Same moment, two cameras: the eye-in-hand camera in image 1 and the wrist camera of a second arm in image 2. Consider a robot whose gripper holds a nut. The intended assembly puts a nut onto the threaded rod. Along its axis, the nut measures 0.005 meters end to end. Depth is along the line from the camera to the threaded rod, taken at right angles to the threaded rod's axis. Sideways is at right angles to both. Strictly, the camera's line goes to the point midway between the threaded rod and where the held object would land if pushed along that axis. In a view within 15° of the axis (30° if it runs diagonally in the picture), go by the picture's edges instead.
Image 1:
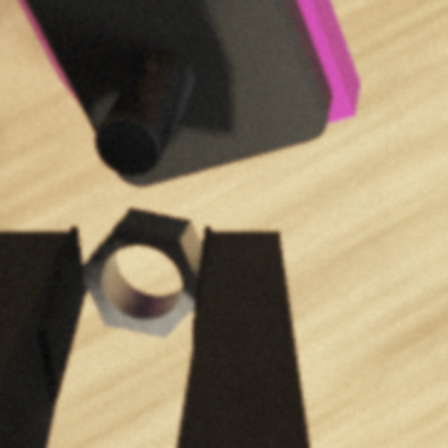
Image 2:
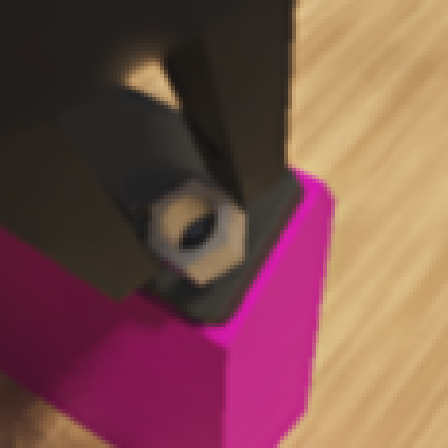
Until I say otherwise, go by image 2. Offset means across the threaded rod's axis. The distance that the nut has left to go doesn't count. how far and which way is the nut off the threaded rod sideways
7.9 mm right
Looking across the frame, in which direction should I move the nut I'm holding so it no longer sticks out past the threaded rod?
To the left.
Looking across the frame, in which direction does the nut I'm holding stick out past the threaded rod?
To the right.
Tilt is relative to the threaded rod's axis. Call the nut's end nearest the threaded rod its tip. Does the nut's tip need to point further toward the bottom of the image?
No
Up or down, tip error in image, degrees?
Down 8.7°
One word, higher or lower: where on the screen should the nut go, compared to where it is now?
higher
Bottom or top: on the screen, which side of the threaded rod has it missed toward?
bottom
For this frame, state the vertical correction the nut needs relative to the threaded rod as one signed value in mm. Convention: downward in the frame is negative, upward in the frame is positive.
+7.5 mm
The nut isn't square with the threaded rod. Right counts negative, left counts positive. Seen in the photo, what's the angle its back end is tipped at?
5.3°
